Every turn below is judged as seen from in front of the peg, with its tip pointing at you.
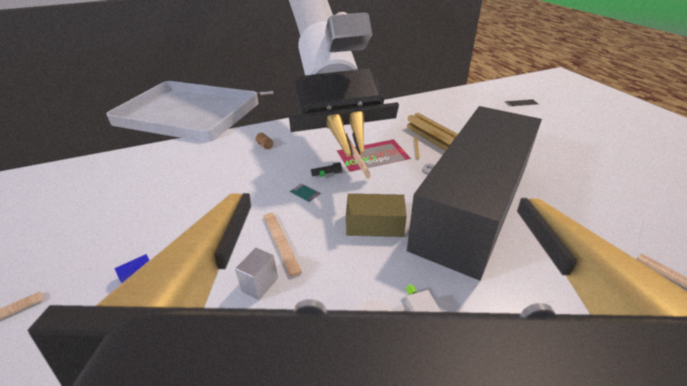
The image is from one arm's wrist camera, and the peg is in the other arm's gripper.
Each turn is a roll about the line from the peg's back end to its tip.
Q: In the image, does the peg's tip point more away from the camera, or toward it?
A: toward
